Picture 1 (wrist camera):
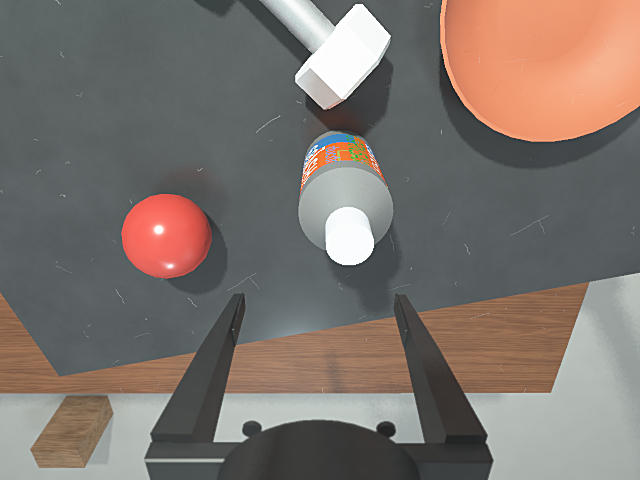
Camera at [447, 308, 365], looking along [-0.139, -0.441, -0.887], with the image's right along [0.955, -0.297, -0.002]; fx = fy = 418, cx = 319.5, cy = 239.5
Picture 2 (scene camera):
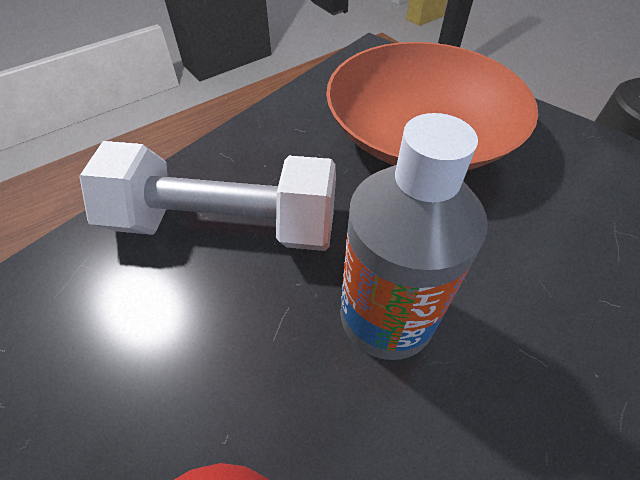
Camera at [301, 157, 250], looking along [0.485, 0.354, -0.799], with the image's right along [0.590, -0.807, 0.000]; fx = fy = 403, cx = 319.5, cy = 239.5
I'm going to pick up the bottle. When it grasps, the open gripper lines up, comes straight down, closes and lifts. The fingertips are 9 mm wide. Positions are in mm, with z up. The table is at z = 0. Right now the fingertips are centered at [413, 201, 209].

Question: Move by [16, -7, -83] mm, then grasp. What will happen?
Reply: It's held firmly, and lifts cleanly.

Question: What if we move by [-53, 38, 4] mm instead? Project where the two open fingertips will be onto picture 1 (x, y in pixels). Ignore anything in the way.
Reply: [94, 266] and [254, 267]

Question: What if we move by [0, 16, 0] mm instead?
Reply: [231, 271] and [386, 272]

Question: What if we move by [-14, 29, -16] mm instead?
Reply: [198, 238] and [344, 239]

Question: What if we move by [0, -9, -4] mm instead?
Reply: [253, 310] and [397, 311]
